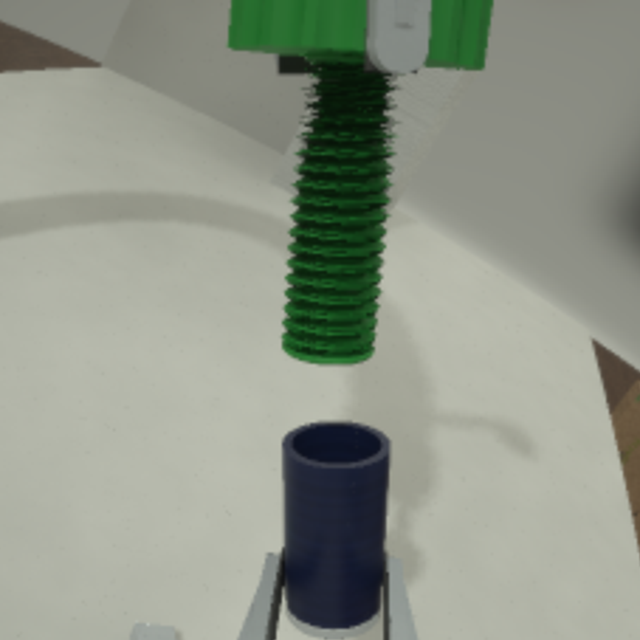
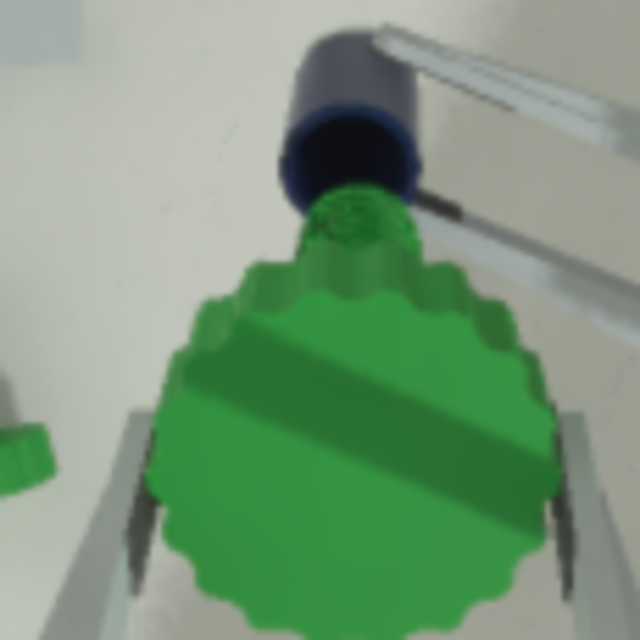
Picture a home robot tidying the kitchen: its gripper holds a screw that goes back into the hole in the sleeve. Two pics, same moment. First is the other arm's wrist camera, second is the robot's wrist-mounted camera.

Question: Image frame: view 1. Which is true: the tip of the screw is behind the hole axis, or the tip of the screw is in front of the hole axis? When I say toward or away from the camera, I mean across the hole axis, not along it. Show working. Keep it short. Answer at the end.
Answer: View 1: tip at [327, 350], hole at [336, 443]
View 2: tip at [359, 242], hole at [350, 169]
Let g be the gap along the axis, d the offset away from view 1's camera, and s the offset to the right in view 1
s ≈ -2.4 mm
In view 1 it looks 19.4 mm out along the axis: 0.9 g + 0.44 d = 19.4
In view 2 it looks 2.3 mm across the axis (right is positive): -0.96 d + 0.28 s = 2.3
Solving: g = 23.1 mm, d = -3.1 mm
Answer: In front
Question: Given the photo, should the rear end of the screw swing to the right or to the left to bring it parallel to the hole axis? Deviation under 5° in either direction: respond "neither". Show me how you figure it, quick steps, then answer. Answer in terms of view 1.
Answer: Tip at [327, 350]
50 mm back along its center line: [349, 110]
If it were straight, that would be at [335, 110]
The difference has a component of 14.4 px to the right
At about 5.29 px/mm, that's 14.4 / 5.29 = 2.7 mm
Its rear end leans asin(2.7 / 50) = 3° that way, so its tip points to the left
Answer: neither
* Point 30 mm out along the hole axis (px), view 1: [340, 315]
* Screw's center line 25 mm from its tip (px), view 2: [357, 305]
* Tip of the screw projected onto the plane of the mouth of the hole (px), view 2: [362, 188]
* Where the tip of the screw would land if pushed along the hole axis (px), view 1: [325, 449]
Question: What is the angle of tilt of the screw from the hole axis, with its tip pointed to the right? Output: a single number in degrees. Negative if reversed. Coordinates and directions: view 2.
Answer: -1
